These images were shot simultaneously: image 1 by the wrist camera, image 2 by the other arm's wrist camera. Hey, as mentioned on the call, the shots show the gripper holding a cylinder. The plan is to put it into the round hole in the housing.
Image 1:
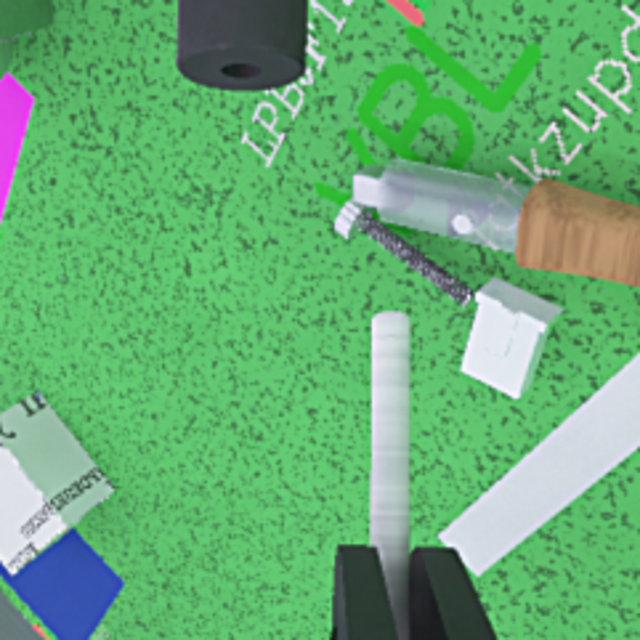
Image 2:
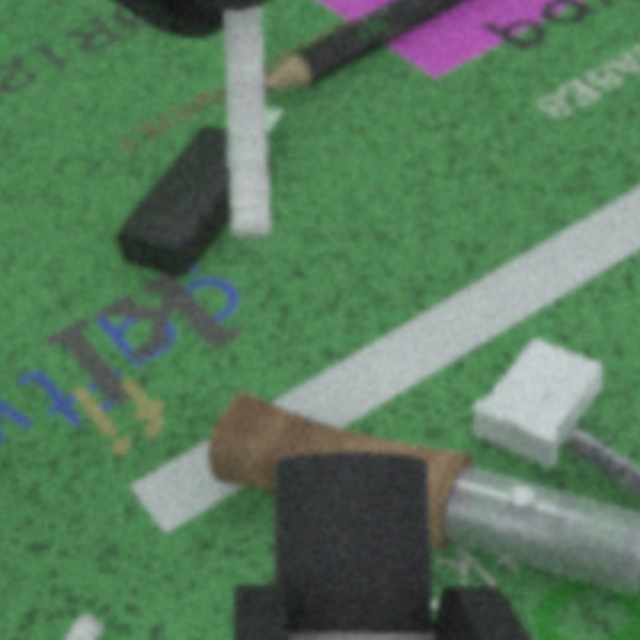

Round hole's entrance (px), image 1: [241, 71]
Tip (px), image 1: [391, 314]
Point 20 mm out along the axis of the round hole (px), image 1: [236, 242]
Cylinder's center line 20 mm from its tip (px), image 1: [390, 489]
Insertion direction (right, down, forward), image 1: [0.03, -1.00, 0.06]
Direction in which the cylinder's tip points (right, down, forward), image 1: [0.02, -1.00, 0.10]
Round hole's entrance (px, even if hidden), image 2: [349, 460]
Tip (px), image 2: [251, 237]
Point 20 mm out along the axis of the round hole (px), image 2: [346, 265]
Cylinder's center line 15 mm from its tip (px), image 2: [246, 114]
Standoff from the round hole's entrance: 0.0277 m
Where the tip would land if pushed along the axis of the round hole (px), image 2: [252, 477]
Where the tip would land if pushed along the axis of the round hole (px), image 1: [395, 78]

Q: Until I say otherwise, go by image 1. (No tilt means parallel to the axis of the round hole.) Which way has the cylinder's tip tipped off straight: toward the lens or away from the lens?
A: Away from the lens, by 2°.

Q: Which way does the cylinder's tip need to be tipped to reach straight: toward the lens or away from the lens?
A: Toward the lens, by 2°.

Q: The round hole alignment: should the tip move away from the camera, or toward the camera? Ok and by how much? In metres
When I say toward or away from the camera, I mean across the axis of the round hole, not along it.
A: 0.0021 m toward

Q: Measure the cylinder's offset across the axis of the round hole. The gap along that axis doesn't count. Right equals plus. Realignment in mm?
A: -17.9 mm

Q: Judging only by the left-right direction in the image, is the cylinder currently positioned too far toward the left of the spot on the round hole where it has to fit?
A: No

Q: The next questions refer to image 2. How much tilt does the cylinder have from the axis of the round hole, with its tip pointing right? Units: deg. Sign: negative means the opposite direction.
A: 2

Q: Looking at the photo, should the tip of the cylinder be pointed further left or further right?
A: It should be pointed further left.
